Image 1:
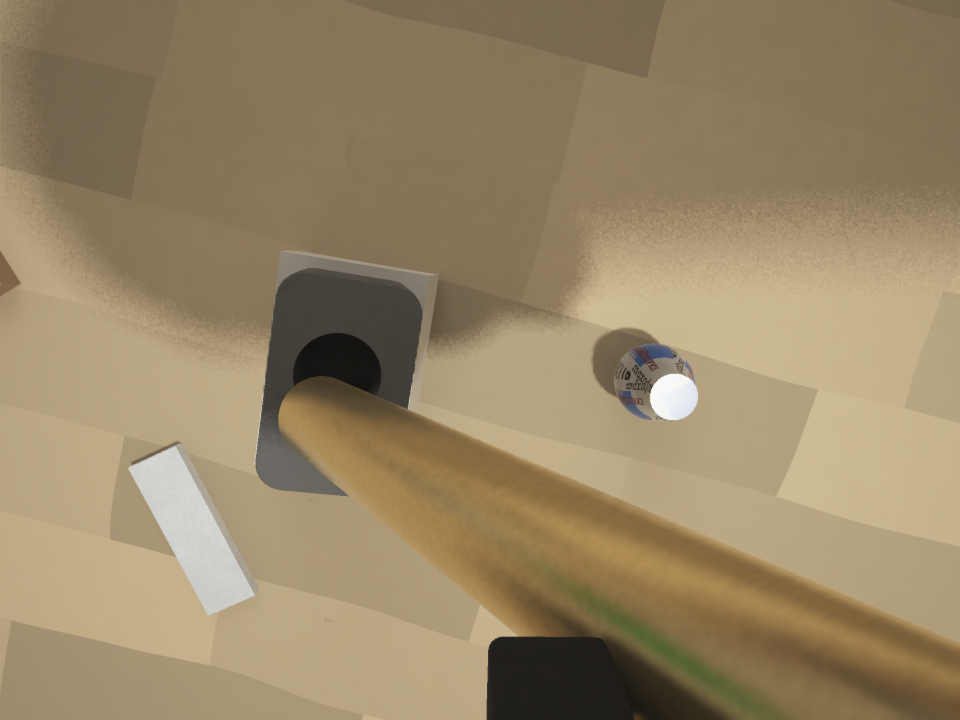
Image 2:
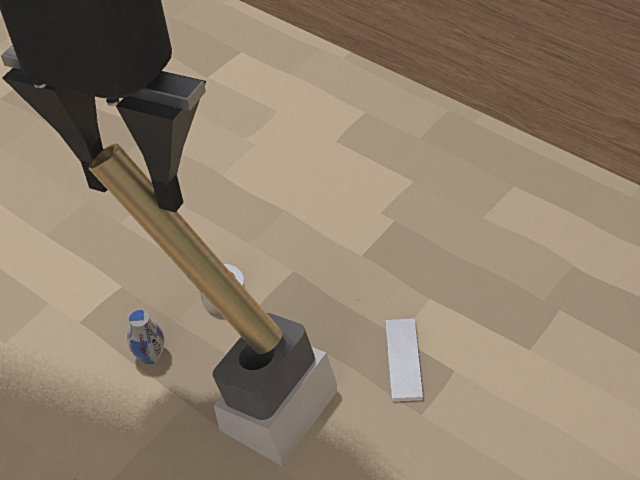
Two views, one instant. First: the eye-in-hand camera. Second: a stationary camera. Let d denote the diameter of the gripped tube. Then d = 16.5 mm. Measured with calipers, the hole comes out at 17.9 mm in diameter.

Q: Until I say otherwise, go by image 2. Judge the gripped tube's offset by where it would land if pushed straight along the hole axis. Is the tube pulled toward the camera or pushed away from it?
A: pushed

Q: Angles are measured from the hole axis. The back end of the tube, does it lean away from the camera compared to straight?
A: Yes

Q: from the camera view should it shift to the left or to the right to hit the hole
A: to the left

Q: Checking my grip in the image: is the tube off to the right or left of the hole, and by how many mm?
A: Right, 8 mm

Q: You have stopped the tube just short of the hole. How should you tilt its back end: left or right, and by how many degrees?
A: Right, 17°
